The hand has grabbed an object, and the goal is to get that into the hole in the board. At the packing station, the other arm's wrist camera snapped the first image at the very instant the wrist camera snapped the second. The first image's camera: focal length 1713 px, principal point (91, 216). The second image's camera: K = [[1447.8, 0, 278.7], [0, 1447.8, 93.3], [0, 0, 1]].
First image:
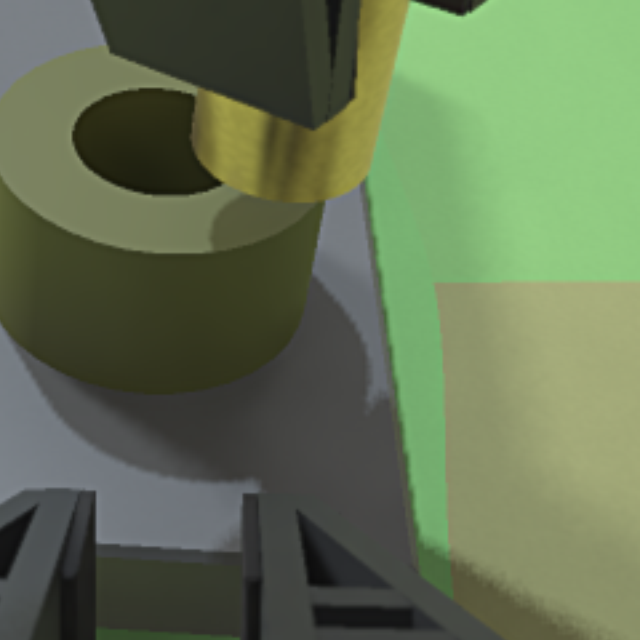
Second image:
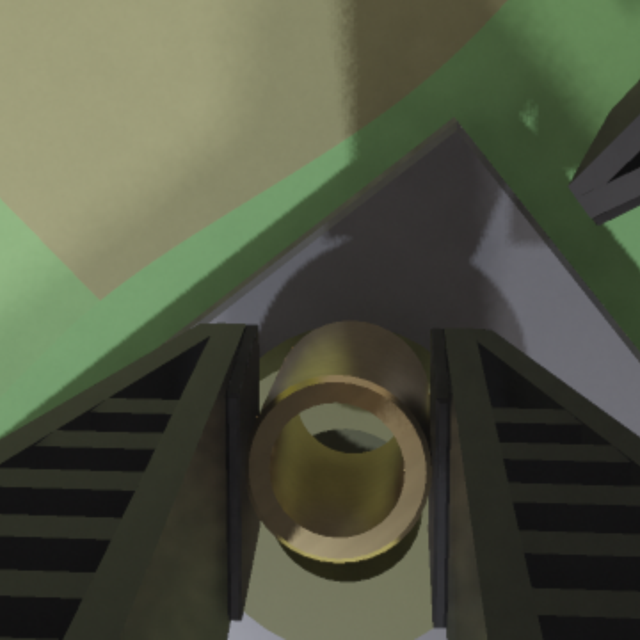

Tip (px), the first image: (281, 144)
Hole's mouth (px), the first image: (160, 140)
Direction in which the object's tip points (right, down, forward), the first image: [-0.08, 0.76, 0.64]
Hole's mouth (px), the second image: (344, 505)
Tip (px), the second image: (352, 398)
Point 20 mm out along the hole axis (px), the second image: (334, 586)
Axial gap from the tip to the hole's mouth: 6.3 mm
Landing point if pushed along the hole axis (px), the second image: (354, 381)
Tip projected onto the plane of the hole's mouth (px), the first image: (270, 209)
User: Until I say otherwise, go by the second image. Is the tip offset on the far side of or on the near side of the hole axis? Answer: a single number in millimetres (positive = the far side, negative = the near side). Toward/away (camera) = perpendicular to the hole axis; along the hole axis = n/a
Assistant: -11.6
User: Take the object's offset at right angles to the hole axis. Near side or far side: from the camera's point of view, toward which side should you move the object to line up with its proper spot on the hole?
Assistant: Far side
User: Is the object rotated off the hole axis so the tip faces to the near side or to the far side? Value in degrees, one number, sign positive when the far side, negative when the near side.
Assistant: +1
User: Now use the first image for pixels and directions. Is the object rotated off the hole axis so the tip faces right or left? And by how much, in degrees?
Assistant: Left, 1°
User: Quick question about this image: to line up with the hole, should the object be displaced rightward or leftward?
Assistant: It should be displaced leftward.
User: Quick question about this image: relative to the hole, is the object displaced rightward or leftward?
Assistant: It's displaced rightward.
